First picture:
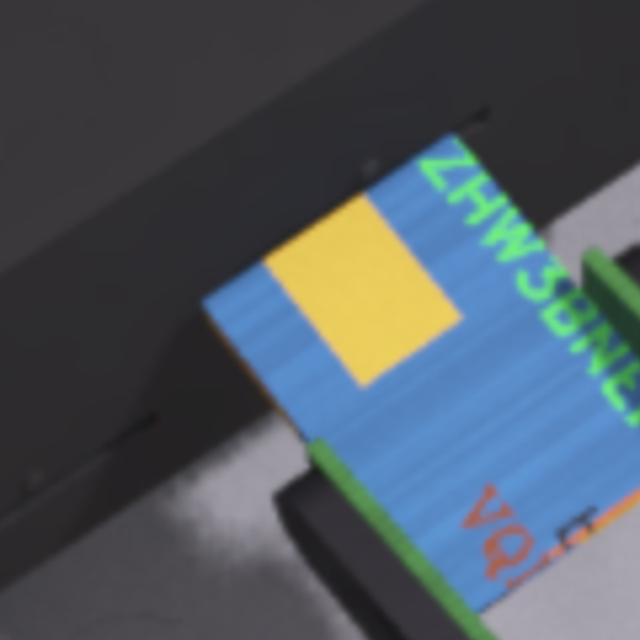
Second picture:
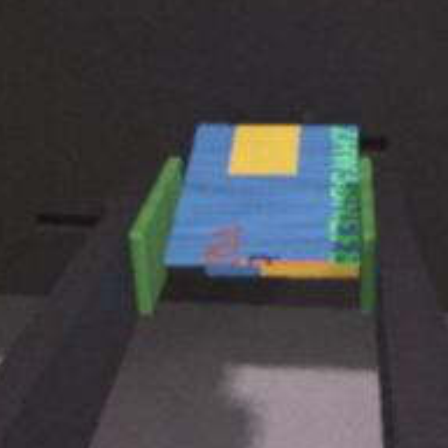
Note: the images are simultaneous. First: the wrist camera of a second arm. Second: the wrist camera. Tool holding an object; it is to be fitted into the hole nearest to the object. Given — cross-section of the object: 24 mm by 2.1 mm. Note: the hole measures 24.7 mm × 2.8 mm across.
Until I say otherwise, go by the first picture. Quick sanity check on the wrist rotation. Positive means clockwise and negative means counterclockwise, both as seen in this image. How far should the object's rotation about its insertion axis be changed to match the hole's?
3.0°

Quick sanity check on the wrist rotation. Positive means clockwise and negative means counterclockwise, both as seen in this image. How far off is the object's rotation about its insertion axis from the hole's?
-3.0°

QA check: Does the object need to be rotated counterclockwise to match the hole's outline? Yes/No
No

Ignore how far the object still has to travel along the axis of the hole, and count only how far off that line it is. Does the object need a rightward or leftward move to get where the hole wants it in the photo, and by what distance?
Rightward, 3.3 mm

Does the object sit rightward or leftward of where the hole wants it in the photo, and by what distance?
Leftward, 3.3 mm

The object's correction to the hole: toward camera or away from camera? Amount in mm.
Away from camera, 3.9 mm.

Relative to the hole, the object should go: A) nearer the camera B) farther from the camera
B
